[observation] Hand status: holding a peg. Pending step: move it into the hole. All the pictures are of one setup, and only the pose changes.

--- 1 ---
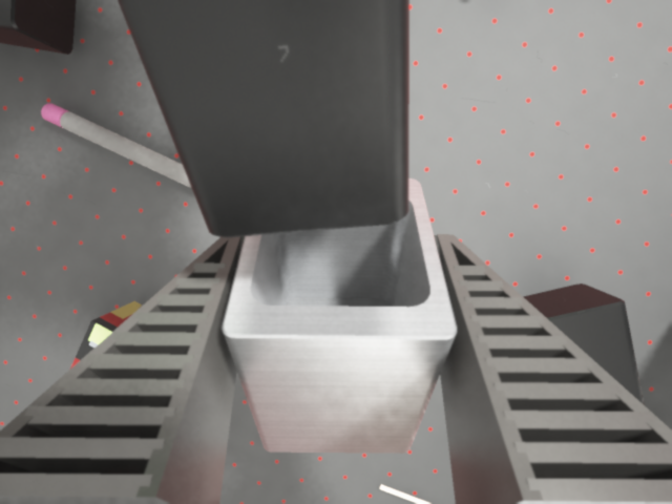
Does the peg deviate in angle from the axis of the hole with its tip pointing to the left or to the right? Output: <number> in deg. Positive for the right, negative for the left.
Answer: 7

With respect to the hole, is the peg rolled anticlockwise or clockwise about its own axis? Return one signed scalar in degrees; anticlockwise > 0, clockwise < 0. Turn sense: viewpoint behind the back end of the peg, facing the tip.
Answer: 0

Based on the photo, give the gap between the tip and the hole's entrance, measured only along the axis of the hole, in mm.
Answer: 17.2 mm

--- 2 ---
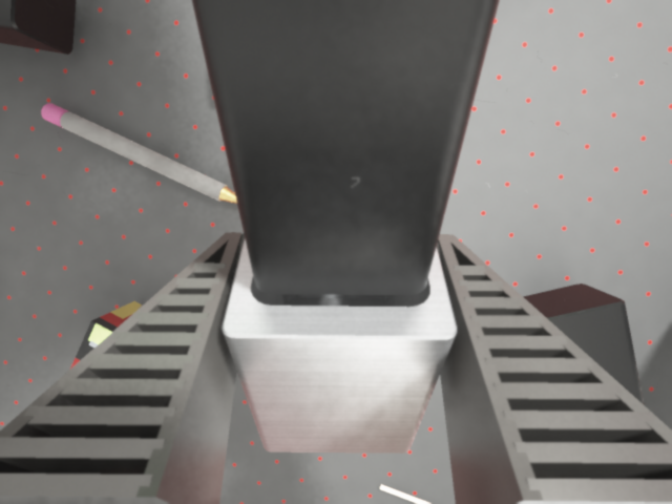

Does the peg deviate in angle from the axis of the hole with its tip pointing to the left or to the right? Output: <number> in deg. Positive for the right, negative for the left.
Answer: 0

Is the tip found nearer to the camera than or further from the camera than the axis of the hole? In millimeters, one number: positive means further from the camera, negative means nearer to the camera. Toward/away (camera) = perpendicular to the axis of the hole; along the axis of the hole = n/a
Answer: 0.4

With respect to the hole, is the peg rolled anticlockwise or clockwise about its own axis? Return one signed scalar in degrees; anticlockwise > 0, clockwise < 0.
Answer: 0

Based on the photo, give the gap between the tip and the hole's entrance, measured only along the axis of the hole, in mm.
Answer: 0.9 mm

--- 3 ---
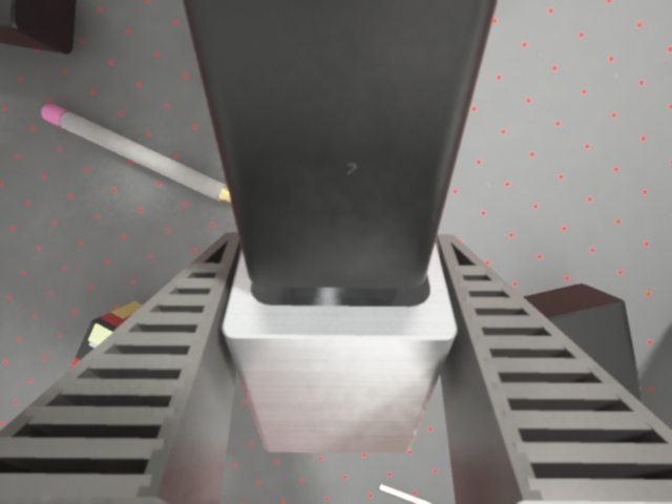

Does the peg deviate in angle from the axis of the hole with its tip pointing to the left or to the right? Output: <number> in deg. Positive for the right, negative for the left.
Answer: 0

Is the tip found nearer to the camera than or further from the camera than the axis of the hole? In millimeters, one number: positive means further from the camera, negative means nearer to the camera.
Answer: -0.3

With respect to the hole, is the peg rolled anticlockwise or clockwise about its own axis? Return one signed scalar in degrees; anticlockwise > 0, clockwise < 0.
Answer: 0

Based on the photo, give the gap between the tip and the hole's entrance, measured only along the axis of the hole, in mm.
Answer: 4.2 mm

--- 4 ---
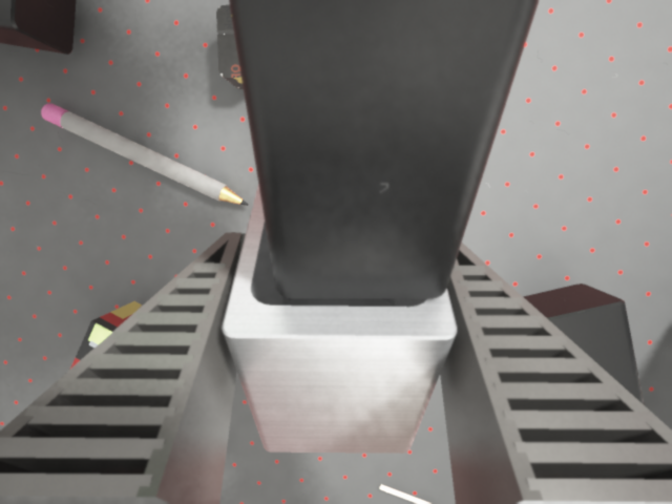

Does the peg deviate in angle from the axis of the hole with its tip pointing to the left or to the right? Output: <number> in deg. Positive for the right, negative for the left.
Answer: 0

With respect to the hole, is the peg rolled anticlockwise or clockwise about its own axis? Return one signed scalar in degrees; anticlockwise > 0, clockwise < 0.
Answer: 1

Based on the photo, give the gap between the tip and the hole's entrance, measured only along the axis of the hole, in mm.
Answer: 0.1 mm

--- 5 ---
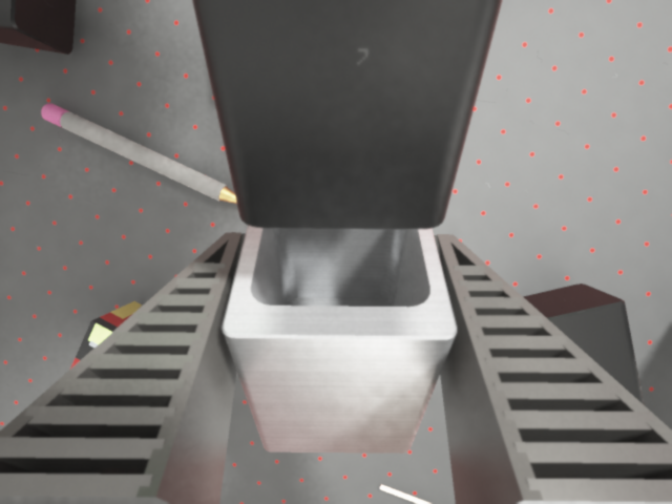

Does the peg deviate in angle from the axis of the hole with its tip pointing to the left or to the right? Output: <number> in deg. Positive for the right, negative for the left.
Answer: 0

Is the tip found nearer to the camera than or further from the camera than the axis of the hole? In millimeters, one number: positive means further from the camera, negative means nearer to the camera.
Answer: 0.0

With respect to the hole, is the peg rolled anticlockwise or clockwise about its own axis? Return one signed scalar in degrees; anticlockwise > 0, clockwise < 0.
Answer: 0

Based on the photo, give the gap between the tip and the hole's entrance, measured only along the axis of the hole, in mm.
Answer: 19.6 mm

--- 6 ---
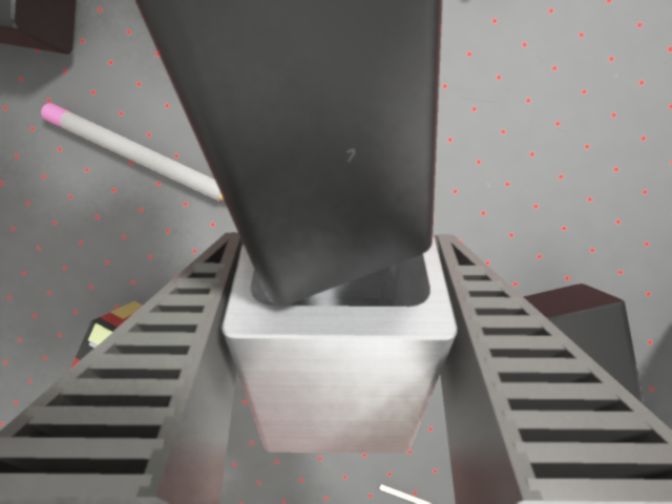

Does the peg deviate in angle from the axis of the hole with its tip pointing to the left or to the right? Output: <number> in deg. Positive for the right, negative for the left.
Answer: 9

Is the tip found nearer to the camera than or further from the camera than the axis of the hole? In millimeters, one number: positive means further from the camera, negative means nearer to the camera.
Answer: 0.2

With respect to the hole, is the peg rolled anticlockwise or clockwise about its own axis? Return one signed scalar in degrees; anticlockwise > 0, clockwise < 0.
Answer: 20

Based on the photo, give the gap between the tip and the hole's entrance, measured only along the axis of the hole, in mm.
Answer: 4.3 mm

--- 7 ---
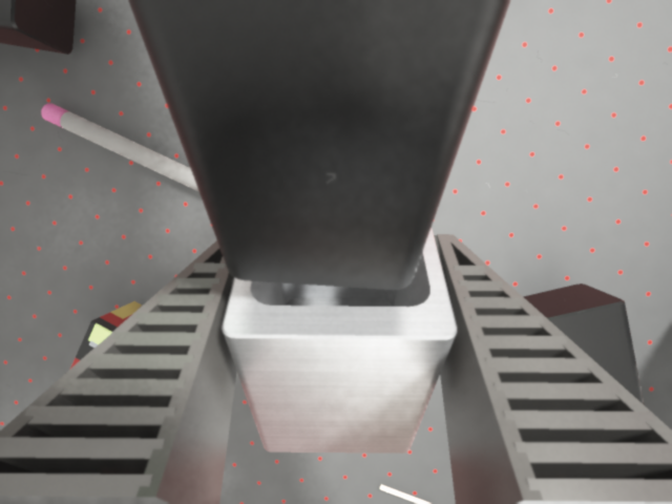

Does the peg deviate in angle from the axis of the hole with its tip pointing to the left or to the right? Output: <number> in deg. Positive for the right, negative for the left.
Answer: -1

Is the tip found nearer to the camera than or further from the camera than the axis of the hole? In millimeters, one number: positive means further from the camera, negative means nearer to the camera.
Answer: -2.4

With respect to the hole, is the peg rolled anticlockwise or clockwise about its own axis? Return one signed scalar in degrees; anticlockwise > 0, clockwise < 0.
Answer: -3

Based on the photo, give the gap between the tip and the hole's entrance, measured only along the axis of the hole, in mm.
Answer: 10.1 mm
